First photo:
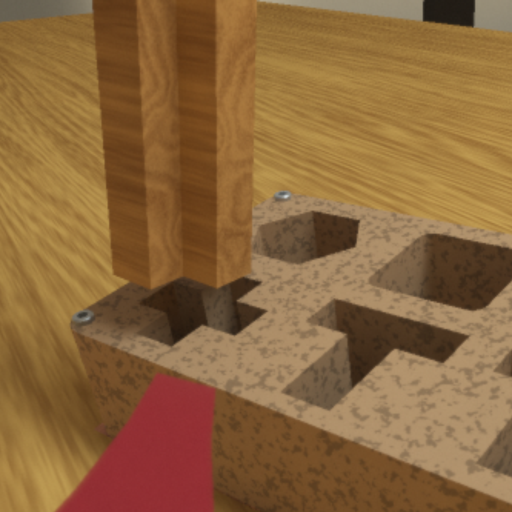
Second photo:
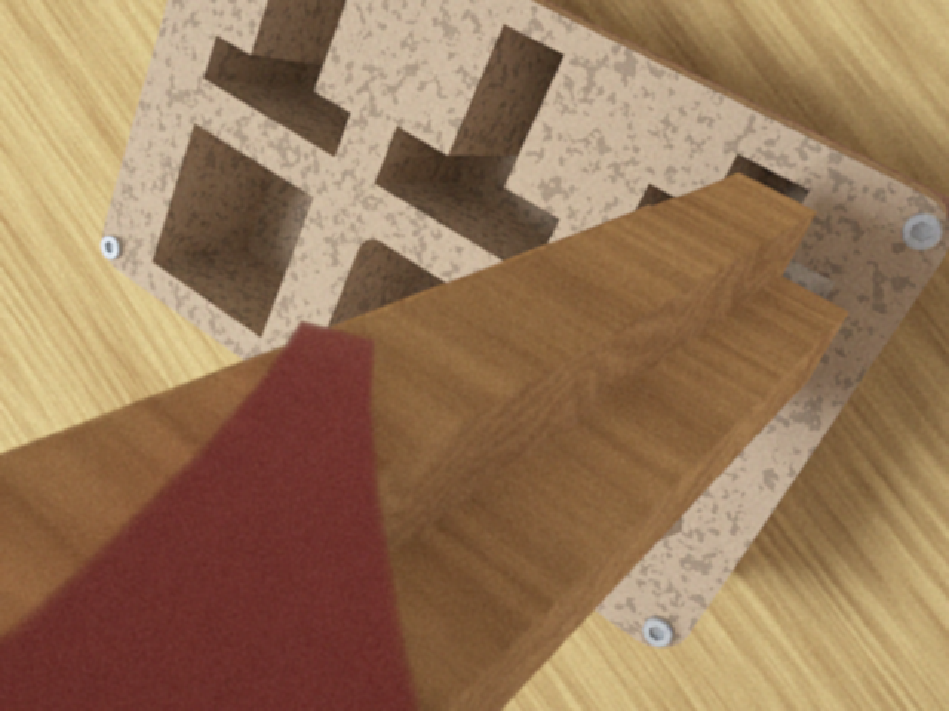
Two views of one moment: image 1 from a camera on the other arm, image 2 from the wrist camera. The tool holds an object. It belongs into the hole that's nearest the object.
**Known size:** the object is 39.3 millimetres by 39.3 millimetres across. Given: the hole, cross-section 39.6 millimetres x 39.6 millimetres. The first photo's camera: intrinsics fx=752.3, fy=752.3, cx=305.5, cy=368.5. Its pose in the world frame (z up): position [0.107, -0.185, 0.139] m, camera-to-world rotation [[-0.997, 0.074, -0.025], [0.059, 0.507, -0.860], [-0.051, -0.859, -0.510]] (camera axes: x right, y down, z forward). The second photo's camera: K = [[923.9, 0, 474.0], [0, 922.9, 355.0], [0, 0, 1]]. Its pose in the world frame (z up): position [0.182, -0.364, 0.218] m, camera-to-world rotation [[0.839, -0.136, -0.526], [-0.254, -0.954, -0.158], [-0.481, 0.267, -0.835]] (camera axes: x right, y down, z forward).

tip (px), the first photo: [182, 262]
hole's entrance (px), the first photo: [201, 306]
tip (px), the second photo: [726, 291]
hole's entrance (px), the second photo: [719, 265]
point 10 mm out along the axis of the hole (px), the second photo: [707, 270]
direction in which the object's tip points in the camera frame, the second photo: [0.57, -0.29, 0.77]
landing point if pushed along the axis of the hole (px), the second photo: [740, 282]
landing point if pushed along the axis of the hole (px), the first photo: [191, 301]
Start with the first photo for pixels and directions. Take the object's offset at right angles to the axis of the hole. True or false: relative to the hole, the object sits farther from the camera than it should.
True
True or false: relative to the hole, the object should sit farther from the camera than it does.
False
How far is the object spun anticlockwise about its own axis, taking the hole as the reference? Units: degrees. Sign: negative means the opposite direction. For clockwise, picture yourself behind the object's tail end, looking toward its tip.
2
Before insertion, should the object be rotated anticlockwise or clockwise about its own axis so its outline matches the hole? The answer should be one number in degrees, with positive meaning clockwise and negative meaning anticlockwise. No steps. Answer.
2
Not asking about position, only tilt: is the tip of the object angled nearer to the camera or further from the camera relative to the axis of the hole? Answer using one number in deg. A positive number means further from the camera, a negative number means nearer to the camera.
-3
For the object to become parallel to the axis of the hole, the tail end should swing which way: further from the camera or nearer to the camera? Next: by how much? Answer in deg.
3° nearer
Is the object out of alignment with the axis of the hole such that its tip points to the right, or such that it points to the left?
left
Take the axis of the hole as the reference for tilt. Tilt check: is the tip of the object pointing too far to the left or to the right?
left
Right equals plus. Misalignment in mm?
-2.6 mm
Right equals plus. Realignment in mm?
2.6 mm
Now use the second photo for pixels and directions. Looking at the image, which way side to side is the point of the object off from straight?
Right
